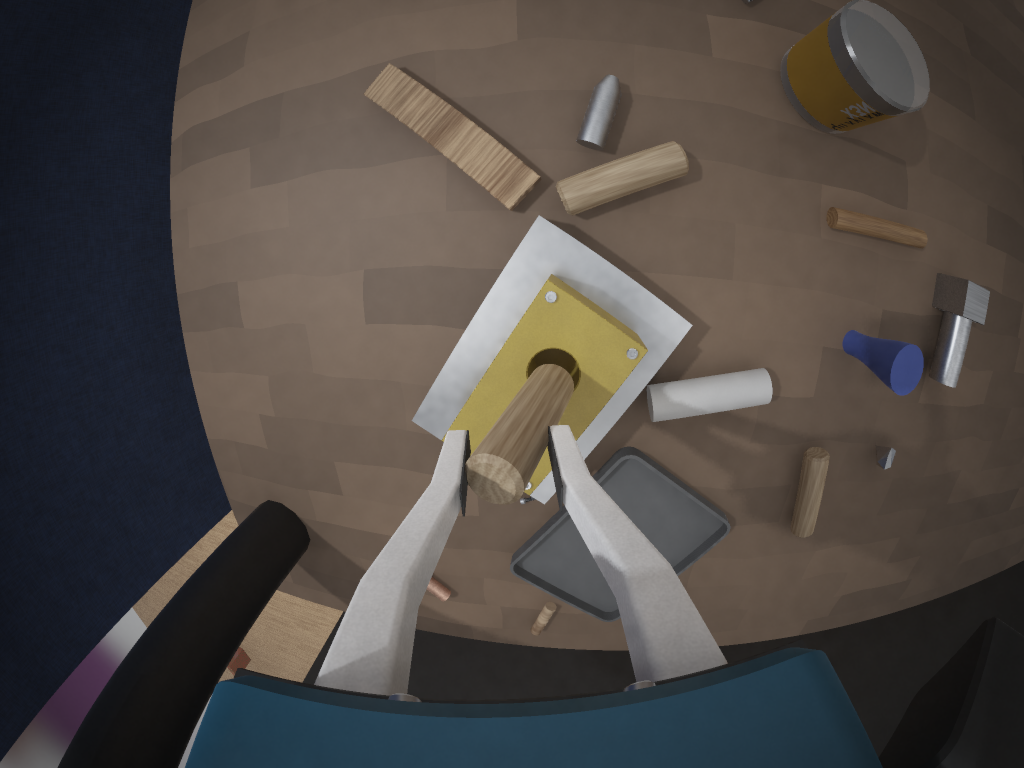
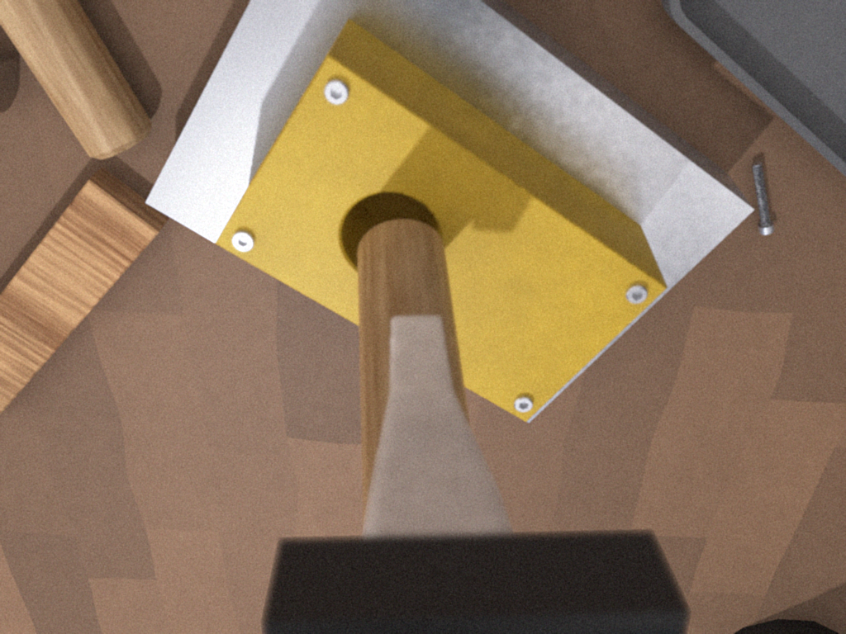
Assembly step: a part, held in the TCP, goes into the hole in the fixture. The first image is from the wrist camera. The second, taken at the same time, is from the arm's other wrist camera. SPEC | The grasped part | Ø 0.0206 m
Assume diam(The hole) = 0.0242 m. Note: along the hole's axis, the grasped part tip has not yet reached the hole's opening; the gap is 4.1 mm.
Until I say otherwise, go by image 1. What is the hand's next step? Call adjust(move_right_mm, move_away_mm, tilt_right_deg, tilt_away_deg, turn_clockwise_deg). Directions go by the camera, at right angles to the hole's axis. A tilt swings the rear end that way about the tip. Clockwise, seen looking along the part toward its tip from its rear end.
adjust(-0.4, -2.7, 11, -9, 0)
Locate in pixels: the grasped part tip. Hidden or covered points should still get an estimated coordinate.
x=553, y=382
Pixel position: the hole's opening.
x=553, y=374
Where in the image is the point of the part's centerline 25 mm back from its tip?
x=536, y=409
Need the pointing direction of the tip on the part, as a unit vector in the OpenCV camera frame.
[0.35, -0.44, 0.83]
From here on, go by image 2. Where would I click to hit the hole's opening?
x=390, y=239
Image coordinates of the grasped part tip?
x=400, y=247
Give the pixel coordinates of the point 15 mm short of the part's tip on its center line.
x=404, y=291
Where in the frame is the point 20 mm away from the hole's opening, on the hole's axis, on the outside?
x=383, y=282
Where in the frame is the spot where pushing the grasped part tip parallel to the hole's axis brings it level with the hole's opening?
x=401, y=239
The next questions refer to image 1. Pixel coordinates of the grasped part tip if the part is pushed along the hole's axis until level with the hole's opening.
x=553, y=379
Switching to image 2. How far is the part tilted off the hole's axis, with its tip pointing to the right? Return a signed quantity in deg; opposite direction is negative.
-9
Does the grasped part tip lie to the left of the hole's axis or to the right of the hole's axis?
right
